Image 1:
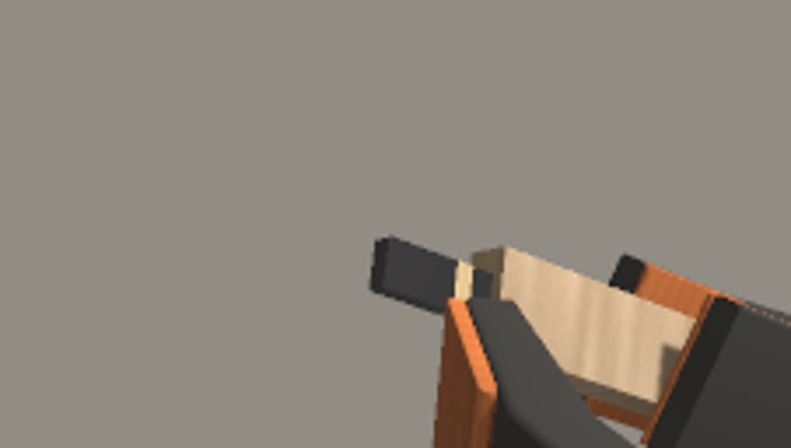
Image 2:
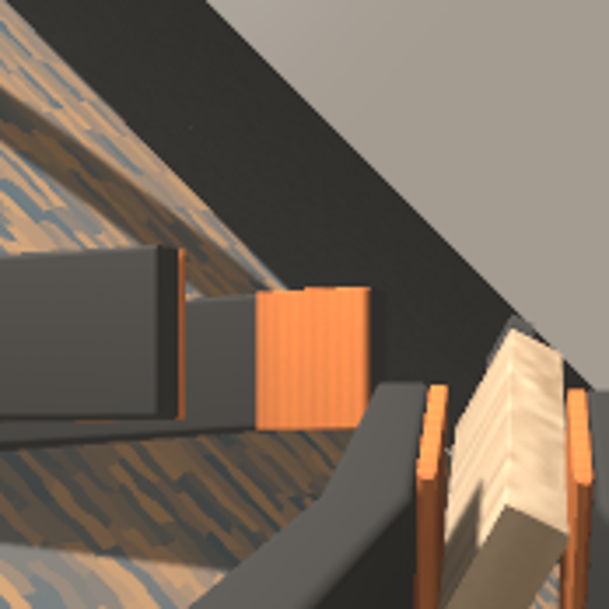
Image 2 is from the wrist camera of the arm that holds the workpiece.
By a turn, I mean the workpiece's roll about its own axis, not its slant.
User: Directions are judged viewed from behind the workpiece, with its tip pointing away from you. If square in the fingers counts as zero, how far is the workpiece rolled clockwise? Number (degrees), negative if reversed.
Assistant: +26
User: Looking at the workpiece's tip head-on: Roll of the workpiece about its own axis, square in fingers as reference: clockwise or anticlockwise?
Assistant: anticlockwise
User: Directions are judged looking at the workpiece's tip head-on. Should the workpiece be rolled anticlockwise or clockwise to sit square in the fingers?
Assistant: clockwise
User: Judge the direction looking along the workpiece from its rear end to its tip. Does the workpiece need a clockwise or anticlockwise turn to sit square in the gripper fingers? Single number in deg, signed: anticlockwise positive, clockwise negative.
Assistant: +26
